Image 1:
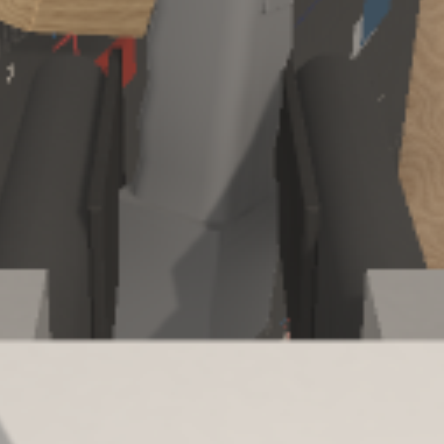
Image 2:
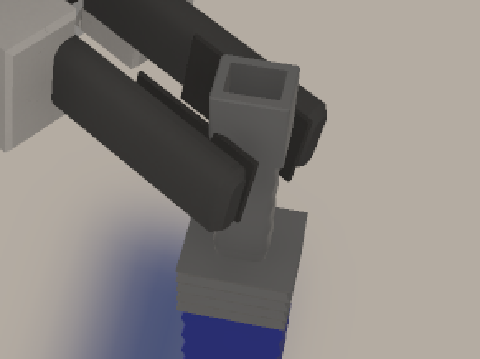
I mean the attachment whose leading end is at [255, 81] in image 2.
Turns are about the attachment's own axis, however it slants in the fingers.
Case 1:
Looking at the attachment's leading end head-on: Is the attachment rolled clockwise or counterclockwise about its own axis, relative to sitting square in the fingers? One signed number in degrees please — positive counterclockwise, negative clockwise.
29
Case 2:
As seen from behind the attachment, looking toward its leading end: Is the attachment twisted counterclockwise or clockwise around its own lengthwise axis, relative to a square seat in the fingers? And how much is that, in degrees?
29° clockwise
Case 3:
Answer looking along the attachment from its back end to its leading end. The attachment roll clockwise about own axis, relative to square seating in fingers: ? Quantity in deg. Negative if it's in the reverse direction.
29
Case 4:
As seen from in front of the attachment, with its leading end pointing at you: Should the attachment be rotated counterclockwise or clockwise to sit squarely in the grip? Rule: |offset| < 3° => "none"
clockwise
